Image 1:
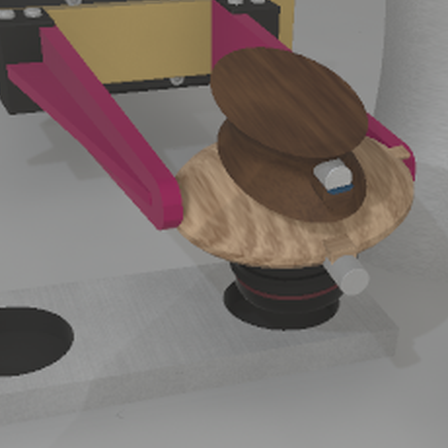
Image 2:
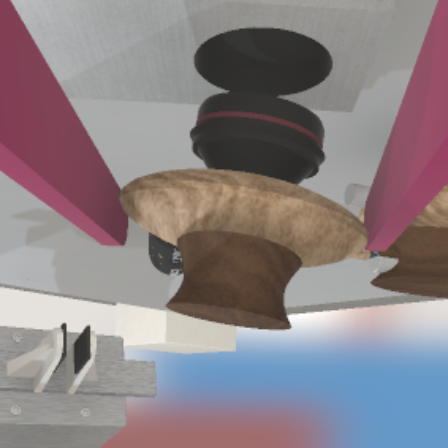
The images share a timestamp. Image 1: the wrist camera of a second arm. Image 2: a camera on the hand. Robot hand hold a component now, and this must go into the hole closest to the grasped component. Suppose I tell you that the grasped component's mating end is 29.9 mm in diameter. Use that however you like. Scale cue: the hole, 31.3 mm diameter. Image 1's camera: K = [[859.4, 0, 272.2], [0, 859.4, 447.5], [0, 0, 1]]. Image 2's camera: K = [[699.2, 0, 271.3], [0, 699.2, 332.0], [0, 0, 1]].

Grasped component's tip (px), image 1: [294, 279]
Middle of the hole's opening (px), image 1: [281, 299]
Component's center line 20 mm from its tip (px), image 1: [290, 210]
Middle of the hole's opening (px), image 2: [263, 65]
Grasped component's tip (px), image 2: [262, 117]
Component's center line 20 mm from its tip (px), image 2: [248, 201]
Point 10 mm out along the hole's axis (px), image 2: [262, 107]
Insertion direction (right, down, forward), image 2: [0.02, -0.99, 0.12]
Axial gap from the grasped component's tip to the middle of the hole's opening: 9.5 mm
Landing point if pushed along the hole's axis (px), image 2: [263, 79]
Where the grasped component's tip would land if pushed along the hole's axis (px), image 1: [291, 311]
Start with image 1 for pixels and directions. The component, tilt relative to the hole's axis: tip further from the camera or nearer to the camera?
Further
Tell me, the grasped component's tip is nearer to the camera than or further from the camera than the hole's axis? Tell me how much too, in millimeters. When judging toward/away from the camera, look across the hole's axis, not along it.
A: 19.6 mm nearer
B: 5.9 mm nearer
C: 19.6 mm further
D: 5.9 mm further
B
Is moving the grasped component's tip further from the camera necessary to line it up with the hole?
Yes
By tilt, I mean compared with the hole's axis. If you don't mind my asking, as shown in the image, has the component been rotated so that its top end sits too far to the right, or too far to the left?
Its top end sits 6° too far to the left.
